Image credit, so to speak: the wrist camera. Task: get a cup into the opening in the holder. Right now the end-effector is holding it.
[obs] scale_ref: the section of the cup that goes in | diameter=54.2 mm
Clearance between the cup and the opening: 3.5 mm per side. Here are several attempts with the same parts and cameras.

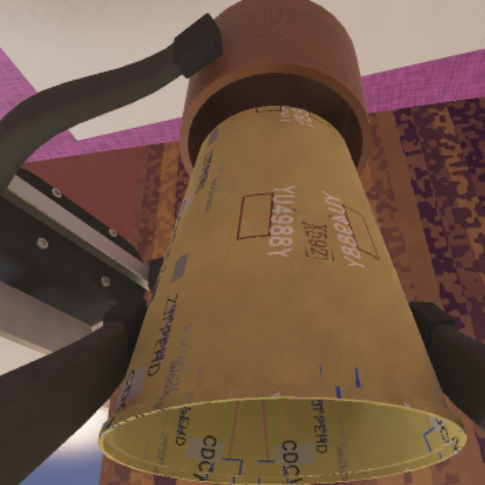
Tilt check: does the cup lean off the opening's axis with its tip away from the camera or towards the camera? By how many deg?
away, 1°

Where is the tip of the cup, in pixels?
[273, 173]

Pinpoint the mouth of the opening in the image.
[274, 154]

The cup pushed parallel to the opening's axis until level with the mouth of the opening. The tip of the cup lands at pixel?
[273, 163]

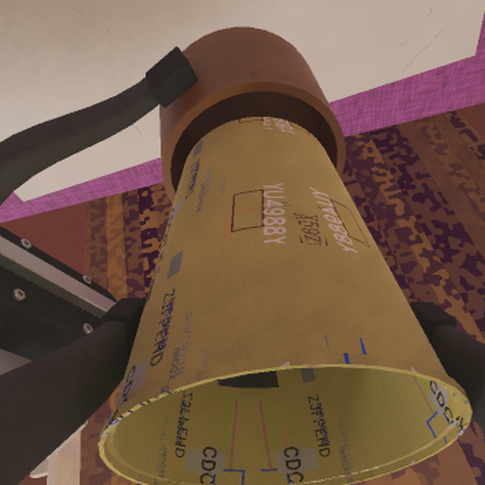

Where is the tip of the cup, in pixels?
[257, 184]

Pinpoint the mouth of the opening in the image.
[256, 172]

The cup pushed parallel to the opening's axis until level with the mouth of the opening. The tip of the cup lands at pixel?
[255, 179]

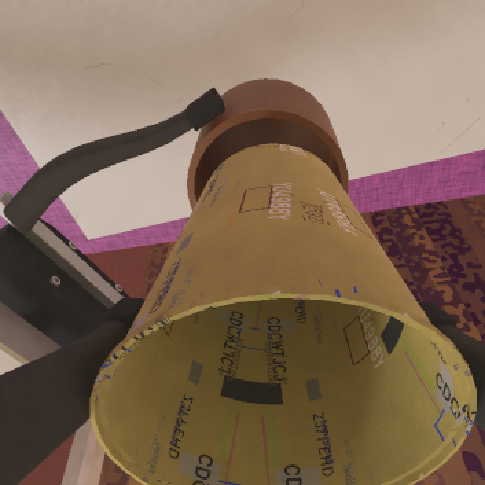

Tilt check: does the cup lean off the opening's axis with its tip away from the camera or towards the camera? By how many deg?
0°

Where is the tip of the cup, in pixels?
[272, 211]

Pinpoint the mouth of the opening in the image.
[267, 191]

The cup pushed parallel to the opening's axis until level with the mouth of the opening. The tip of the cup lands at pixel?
[271, 191]

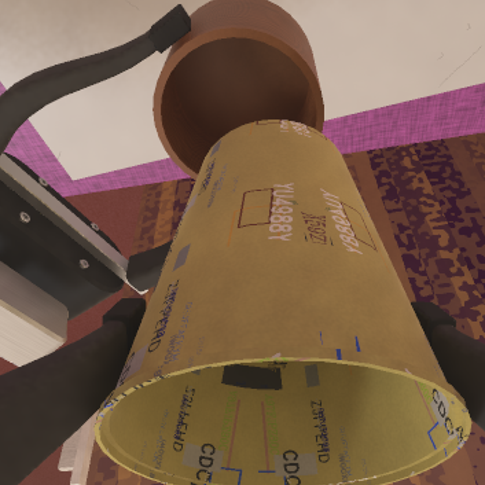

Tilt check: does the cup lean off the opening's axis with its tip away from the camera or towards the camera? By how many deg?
towards, 3°

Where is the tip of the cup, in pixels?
[273, 187]

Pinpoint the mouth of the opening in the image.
[239, 121]

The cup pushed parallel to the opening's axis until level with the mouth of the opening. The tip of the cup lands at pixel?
[272, 148]

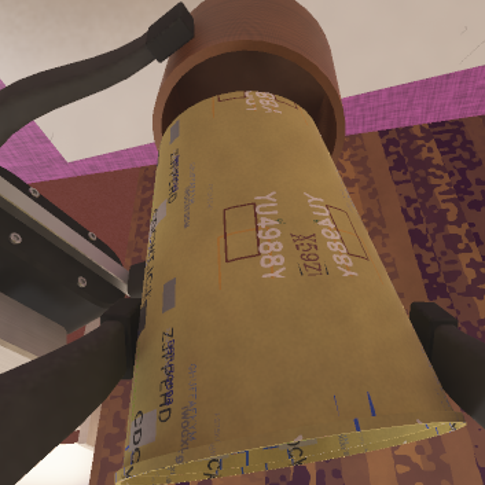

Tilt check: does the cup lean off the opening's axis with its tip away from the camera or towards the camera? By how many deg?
towards, 12°

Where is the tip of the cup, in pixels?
[240, 158]

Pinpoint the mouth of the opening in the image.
[249, 140]

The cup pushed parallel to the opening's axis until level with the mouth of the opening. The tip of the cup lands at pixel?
[241, 140]
